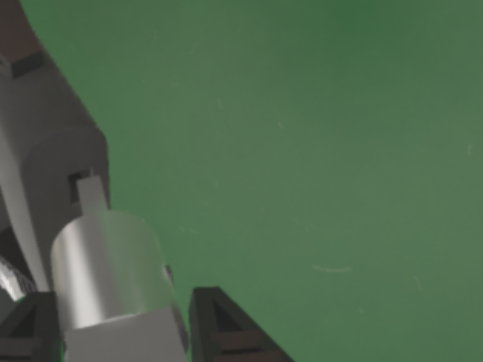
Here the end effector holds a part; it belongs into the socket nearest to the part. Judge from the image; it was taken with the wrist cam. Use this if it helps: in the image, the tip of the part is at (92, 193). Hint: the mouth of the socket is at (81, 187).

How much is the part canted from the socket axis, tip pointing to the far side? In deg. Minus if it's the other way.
10

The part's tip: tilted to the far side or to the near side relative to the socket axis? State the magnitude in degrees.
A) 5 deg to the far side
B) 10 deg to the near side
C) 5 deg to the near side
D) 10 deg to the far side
D

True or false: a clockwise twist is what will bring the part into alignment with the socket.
True

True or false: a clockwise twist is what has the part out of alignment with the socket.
False

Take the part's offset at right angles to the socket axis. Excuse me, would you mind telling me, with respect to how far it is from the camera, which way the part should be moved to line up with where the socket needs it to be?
Farther from the camera

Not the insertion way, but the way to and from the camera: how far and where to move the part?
5.0 mm farther from the camera

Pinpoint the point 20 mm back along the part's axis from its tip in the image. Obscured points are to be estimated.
(109, 272)

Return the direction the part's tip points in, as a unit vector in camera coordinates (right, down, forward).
[-0.19, -0.65, 0.74]

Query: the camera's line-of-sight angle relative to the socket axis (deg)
50

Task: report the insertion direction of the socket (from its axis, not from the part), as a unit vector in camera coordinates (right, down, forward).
[-0.43, -0.66, 0.61]

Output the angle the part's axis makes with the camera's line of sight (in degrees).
43

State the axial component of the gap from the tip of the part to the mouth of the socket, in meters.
0.0067

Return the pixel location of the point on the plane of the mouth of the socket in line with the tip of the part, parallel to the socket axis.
(79, 171)

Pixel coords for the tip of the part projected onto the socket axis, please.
(94, 209)

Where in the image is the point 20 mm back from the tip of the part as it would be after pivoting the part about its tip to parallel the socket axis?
(137, 271)

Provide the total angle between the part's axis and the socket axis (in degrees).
16
